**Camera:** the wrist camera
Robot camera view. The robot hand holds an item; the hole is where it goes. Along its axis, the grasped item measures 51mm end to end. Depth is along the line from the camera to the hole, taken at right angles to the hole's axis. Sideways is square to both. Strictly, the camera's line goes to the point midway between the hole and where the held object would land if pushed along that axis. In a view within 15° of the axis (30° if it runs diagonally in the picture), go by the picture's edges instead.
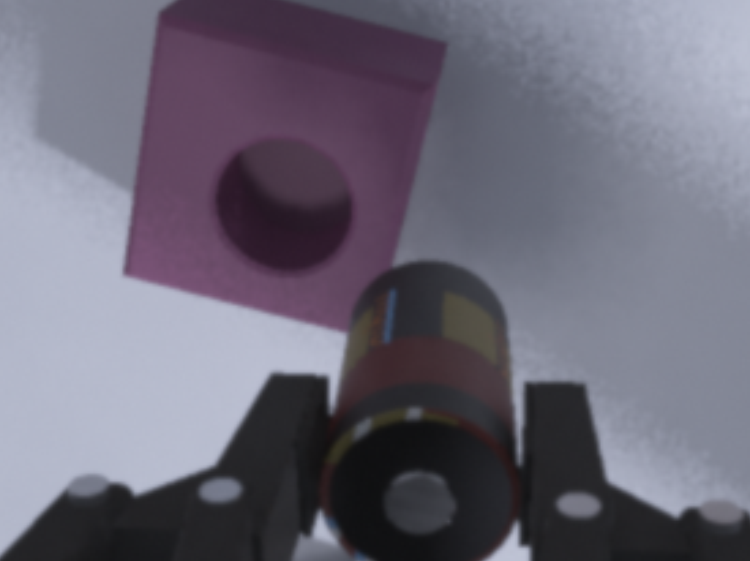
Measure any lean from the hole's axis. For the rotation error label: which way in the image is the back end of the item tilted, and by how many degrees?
Right, 3.3°

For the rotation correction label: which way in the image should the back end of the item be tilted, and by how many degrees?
Left, 3.3°

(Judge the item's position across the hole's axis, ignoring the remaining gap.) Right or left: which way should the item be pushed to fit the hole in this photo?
It should be pushed to the left.

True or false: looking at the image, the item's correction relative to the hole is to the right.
False

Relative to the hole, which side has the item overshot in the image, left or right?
Right
